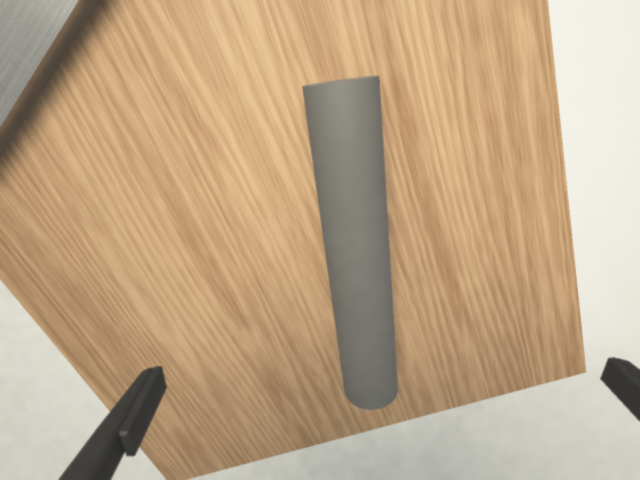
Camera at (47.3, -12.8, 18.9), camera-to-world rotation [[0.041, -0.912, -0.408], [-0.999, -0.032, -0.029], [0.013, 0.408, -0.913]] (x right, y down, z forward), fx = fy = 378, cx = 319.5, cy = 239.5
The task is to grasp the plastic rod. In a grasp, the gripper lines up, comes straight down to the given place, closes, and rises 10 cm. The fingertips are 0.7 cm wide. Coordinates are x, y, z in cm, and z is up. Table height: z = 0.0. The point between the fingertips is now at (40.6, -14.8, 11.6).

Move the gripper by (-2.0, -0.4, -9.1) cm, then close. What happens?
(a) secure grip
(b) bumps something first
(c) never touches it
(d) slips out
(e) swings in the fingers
d
